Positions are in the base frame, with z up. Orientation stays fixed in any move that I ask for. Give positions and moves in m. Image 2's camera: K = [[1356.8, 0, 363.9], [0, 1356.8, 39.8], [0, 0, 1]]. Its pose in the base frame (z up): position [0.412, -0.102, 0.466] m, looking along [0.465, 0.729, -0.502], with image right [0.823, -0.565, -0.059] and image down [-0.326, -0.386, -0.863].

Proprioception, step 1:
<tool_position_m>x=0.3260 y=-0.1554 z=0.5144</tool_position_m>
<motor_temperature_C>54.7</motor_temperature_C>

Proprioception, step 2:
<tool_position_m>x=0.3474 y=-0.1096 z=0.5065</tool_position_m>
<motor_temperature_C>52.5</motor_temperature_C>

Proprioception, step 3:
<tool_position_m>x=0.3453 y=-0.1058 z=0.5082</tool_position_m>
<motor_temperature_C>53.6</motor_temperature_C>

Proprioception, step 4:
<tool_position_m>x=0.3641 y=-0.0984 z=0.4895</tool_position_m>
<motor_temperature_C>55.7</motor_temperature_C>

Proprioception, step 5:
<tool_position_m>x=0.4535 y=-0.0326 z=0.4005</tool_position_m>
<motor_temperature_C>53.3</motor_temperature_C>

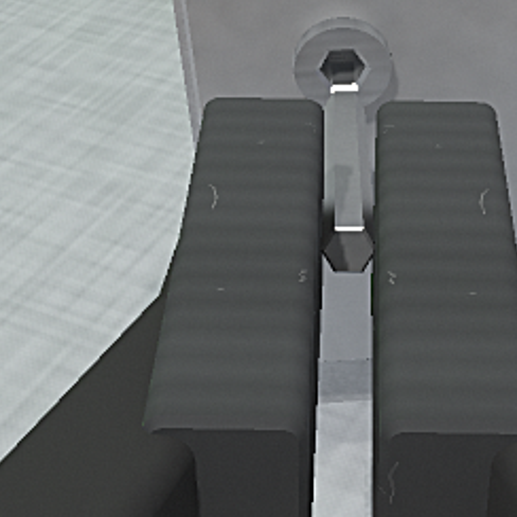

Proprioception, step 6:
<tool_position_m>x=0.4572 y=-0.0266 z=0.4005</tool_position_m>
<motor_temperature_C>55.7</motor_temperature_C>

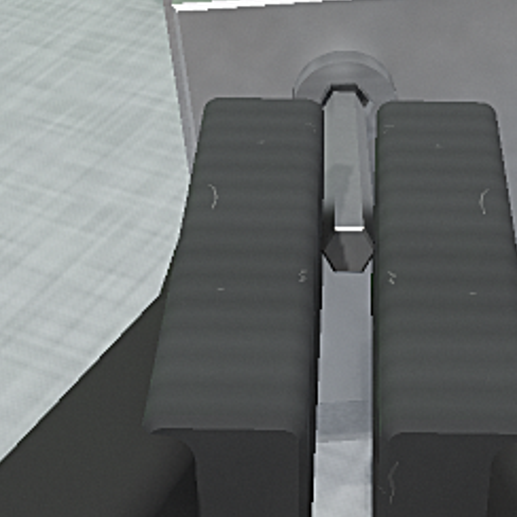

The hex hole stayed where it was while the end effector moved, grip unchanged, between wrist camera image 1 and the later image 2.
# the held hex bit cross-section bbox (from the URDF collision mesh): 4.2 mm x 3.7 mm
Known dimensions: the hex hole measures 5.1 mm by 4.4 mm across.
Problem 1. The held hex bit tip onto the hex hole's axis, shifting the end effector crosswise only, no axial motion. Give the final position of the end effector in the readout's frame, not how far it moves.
x=0.4573 y=-0.0267 z=0.3999
